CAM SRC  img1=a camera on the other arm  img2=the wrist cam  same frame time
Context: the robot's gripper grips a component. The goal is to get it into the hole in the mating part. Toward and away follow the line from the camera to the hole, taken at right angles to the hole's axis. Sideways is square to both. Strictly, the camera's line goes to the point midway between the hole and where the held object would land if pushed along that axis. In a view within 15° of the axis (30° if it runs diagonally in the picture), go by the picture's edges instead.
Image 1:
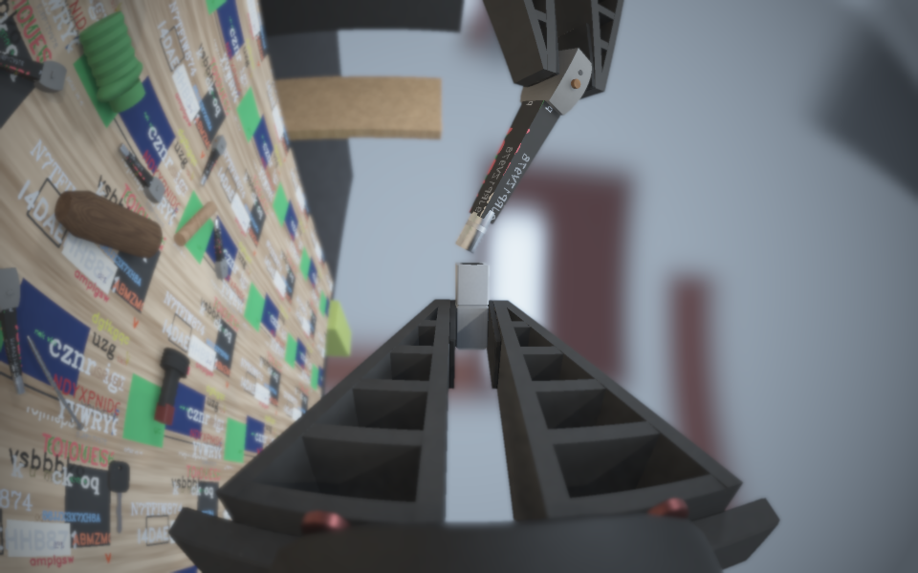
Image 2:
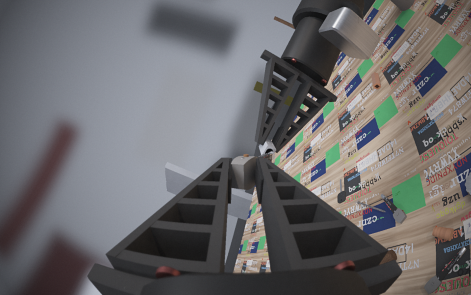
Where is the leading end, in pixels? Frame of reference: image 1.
(464, 249)

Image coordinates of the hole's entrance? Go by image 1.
(471, 263)

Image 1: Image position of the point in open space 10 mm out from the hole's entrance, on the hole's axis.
(472, 228)

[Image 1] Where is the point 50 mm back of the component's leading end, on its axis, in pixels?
(543, 103)

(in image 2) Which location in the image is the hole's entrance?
(268, 152)

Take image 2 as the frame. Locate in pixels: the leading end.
(272, 155)

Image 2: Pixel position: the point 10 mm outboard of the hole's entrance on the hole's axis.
(270, 157)

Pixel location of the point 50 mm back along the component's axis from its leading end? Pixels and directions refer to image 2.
(250, 168)

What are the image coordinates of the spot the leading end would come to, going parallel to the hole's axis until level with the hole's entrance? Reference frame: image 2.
(271, 153)

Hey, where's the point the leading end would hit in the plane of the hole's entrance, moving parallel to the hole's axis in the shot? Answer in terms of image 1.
(463, 263)

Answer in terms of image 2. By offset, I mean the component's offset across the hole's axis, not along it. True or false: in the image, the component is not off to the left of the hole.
True

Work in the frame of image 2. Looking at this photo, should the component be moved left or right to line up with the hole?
It should be moved left.

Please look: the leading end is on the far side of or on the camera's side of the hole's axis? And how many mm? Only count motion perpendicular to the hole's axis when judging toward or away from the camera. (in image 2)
Far side, 2 mm

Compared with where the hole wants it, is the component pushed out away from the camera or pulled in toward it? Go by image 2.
Pushed out

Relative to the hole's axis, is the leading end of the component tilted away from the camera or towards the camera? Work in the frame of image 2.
Away

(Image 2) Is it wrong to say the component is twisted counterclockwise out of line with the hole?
No

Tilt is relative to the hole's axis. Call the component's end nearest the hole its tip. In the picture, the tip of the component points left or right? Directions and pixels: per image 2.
right

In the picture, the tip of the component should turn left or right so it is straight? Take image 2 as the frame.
left

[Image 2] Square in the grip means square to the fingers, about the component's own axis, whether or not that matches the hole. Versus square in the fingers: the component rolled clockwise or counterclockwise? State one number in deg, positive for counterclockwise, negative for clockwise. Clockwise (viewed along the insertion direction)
+3
